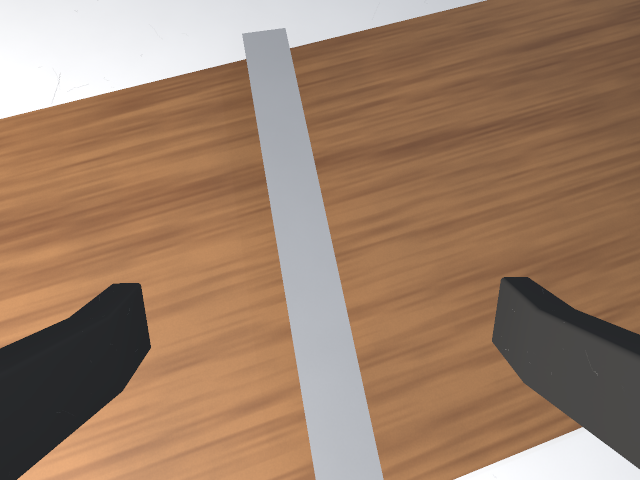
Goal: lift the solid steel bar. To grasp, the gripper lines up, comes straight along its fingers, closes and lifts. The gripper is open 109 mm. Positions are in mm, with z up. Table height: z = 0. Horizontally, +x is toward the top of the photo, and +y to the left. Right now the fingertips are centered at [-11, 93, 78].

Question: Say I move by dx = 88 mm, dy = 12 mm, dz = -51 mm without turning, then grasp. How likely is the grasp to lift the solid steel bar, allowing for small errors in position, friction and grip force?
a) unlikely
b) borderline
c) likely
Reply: a
